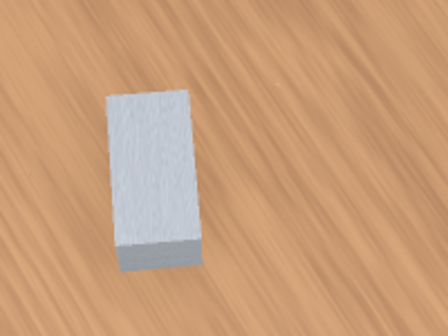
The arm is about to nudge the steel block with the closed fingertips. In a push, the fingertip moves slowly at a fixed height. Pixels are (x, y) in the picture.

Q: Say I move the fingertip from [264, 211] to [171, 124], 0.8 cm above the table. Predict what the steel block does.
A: It slides, and turns counterclockwise by about 25° (seen from above).
